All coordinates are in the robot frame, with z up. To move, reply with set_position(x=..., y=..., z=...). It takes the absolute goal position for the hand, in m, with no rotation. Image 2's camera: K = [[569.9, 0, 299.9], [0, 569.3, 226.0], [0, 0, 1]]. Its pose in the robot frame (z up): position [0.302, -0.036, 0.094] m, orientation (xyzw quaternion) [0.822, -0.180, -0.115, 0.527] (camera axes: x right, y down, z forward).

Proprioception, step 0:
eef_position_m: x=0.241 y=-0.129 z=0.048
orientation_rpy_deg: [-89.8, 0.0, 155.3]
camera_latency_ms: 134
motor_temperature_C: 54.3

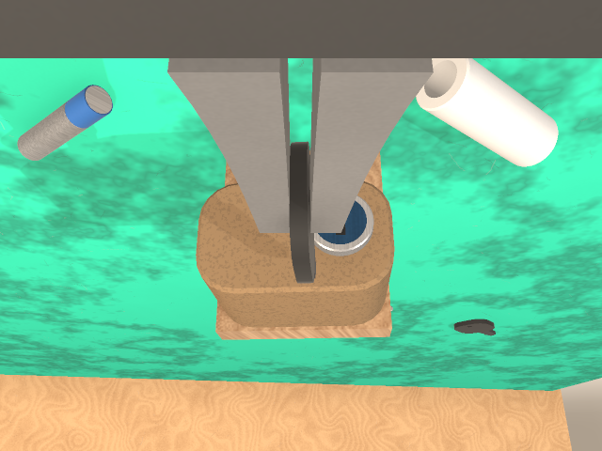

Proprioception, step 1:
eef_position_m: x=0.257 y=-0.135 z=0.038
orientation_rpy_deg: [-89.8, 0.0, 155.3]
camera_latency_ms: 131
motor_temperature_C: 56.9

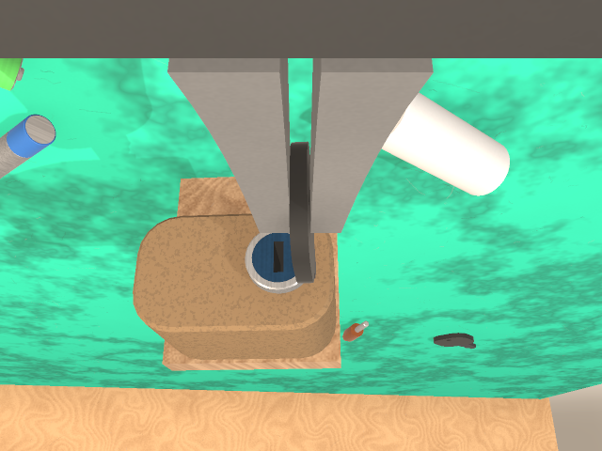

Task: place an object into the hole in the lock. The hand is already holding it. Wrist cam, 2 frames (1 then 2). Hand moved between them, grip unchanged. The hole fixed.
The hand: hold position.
set_position(x=0.257, y=-0.135, z=0.038)
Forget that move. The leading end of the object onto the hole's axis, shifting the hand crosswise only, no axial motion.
set_position(x=0.249, y=-0.132, z=0.035)
